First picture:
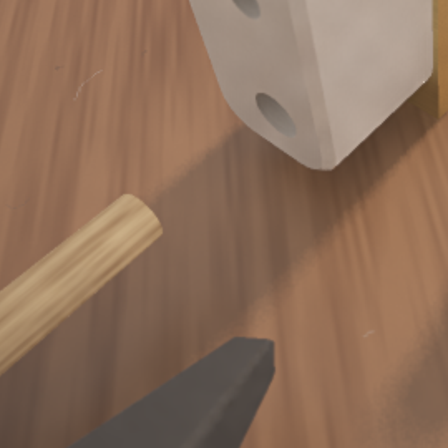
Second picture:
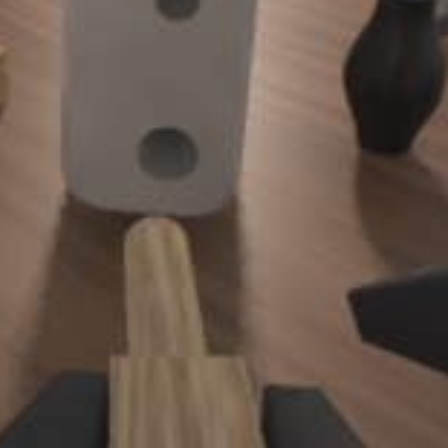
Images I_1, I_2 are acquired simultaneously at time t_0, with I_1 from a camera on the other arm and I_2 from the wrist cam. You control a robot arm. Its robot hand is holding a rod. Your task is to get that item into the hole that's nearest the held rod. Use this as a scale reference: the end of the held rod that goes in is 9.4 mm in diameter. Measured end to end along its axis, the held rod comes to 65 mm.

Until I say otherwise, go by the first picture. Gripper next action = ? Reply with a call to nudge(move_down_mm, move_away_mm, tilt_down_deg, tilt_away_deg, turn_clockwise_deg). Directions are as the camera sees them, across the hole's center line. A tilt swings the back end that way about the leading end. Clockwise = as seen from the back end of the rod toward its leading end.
nudge(1.6, 1.5, 0, 10, 0)
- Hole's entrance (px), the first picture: [275, 115]
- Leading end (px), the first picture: [142, 215]
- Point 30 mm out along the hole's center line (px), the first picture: [150, 220]
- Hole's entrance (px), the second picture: [167, 154]
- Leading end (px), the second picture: [155, 245]
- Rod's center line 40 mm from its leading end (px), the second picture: [175, 423]
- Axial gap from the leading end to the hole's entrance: 30.6 mm
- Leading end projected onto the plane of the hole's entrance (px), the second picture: [166, 144]
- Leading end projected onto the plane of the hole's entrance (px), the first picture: [272, 107]

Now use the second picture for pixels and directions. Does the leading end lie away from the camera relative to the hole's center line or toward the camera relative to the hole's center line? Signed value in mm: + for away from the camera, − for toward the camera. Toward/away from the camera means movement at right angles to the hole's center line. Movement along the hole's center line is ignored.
-2.1

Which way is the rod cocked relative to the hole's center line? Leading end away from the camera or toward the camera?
Away

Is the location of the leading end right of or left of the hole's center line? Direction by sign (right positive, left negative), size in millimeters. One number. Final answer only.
-0.4
